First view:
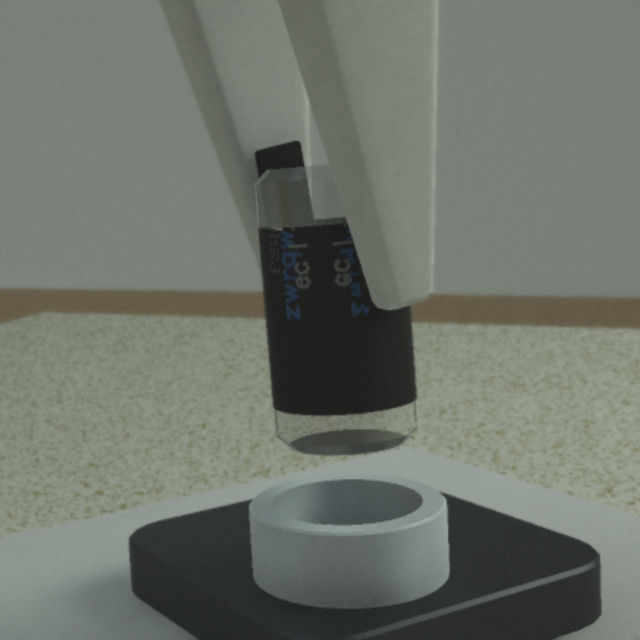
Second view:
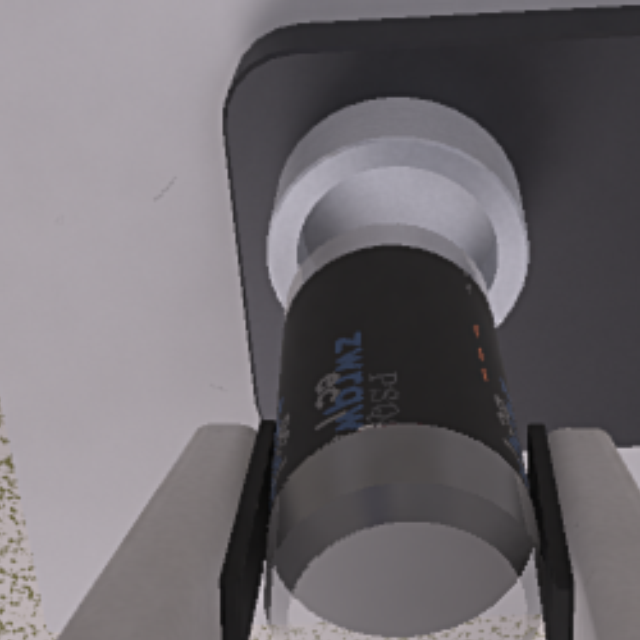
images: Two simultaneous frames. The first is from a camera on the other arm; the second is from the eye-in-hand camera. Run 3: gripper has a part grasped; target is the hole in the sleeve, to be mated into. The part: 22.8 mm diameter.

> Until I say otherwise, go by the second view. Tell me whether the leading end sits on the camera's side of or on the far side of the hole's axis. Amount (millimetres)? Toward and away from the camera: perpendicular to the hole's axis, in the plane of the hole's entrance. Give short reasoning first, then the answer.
The second view: leading end at [387, 303], hole at [397, 257]
The first view: leading end at [347, 441], hole at [346, 501]
Let g be the gap along the axis, d the offset away from the second view's camera, and s the offset to the right in the second view
s ≈ -1.1 mm
In the second view it looks 5.2 mm out along the axis: 0.51 g + 0.86 d + 0.01 s = 5.2
In the first view it looks 9.4 mm out along the axis: 0.95 g + 0.15 d + 0.26 s = 9.4
Solving: g = 10.2 mm, d = 0.0 mm
Answer: 0.0 mm

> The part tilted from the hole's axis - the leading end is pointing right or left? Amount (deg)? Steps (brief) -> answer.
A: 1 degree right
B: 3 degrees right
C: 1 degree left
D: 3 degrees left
Leading end at [387, 303]
30 mm back along its center line: [399, 489]
If it were straight, that would be at [382, 489]
The difference has a component of 16.8 px right
At about 11.15 px/mm, that's 16.8 / 11.15 = 1.5 mm
Its rear end leans asin(1.5 / 30) = 3° that way, so its leading end points left
Answer: D

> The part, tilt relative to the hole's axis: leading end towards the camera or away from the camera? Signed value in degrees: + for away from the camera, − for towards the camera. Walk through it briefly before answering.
If it were straight, the part would be seen about 33° from end-on
It's seen about 33° from end-on
Its rear end leans 33 - 33 = 0°
Answer: 0
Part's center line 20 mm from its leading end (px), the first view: [337, 318]
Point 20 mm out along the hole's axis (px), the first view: [340, 380]
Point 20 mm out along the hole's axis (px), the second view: [396, 355]
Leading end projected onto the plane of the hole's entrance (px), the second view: [388, 257]
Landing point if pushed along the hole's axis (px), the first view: [350, 502]
